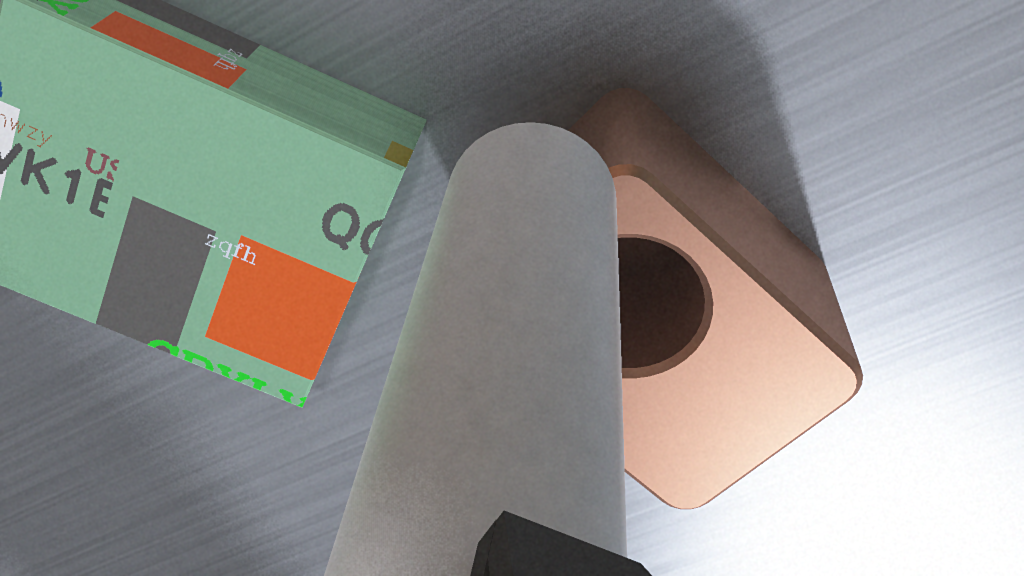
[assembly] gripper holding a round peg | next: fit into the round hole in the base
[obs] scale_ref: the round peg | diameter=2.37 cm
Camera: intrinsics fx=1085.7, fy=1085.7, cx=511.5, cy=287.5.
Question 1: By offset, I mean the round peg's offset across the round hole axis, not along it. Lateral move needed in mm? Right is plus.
16 mm

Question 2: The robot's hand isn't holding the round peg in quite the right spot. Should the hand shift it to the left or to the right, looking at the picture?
It should shift it to the right.

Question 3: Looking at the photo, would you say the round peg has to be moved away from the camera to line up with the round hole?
Yes

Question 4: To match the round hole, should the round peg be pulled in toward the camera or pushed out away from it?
Pushed out

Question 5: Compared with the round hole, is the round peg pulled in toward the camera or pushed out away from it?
Pulled in
